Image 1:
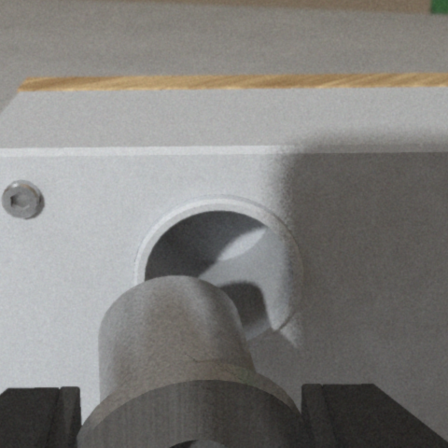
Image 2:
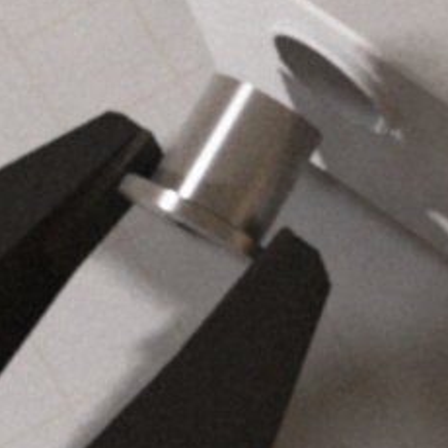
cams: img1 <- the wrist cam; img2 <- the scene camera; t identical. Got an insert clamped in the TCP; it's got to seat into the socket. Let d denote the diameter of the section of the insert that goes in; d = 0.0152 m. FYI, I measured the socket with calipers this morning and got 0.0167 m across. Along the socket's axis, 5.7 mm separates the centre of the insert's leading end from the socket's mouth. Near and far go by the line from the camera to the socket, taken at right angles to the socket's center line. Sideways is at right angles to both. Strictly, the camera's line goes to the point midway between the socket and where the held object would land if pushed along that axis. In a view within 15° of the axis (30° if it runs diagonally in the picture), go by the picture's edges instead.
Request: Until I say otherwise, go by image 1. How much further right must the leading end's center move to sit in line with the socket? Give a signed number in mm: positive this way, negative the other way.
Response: 5

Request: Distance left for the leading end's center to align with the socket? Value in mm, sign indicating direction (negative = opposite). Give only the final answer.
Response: -5

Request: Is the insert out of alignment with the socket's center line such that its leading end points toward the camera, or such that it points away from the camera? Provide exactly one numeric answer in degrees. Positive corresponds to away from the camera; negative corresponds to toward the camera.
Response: -8

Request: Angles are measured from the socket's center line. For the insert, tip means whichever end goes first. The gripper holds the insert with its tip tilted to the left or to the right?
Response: The tip is tilted to the left.

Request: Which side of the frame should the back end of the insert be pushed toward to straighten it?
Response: Left

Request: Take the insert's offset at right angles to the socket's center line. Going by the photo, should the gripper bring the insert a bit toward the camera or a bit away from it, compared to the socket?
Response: A bit toward the camera, 3 mm.

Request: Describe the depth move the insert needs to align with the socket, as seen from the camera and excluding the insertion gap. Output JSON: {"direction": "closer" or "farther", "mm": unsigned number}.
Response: {"direction": "closer", "mm": 3}

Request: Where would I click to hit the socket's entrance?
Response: (218, 279)

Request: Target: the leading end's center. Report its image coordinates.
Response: (170, 336)

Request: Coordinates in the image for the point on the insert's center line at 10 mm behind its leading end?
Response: (182, 407)

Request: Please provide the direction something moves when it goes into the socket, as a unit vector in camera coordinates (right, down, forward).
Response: [0.00, -0.24, 0.97]

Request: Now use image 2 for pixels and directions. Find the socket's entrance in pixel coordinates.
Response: (328, 82)

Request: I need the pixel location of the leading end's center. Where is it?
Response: (268, 106)

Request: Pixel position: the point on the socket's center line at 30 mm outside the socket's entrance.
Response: (166, 273)

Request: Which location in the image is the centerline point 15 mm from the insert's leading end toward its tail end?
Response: (205, 212)

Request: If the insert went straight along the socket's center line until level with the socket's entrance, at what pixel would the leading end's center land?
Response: (298, 71)

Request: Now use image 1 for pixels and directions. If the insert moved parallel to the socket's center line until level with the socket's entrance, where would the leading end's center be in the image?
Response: (171, 307)

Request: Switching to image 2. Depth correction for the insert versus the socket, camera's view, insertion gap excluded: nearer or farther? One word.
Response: nearer

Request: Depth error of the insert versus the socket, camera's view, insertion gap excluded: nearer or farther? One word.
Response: farther
